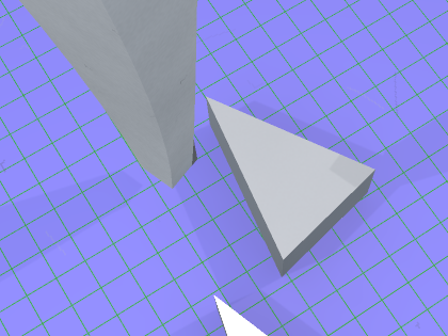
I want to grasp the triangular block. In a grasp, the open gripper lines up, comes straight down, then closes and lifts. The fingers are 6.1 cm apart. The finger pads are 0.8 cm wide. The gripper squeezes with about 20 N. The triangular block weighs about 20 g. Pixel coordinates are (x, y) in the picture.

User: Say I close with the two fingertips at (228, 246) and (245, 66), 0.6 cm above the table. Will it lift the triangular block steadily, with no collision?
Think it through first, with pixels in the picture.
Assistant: Way in: clear.
The fingers overlap it by 1.6 cm from their tips.
Width at the pads: 2.3 cm
Once gripped, the pads press on it about 20° from head-on.
Weight: about 20 g
Center of mass: (286, 185), 1.9 cm horizontally from the middle of where it's gripped
The pads can hold that.
Answer: Yes
